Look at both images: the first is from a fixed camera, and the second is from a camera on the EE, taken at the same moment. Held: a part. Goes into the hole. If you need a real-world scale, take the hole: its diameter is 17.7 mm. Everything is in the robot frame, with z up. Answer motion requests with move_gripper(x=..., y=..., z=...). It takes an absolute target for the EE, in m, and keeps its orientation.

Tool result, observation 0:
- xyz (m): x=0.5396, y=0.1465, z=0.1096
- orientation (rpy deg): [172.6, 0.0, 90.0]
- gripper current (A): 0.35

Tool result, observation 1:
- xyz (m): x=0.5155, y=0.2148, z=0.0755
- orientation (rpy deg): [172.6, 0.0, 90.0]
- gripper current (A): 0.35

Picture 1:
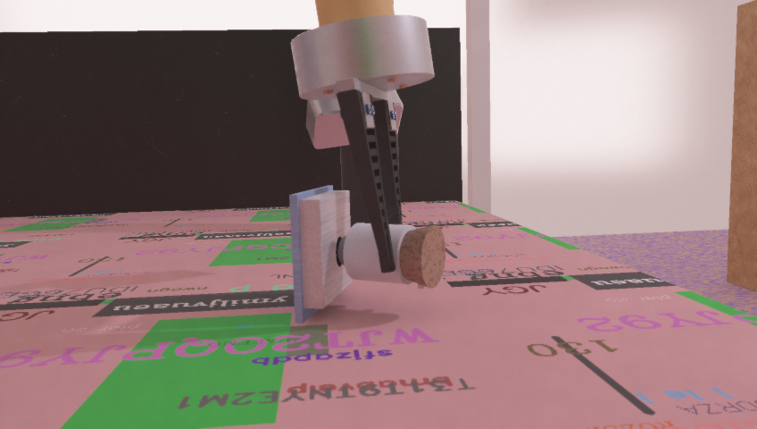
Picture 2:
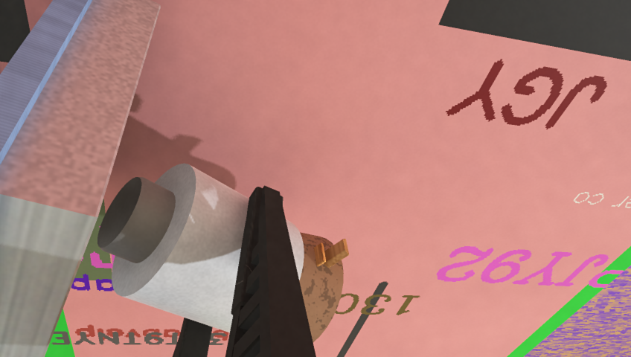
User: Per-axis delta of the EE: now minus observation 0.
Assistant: x=-0.0241, y=0.0683, z=-0.0341
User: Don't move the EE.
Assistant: move_gripper(x=0.5155, y=0.2148, z=0.0755)
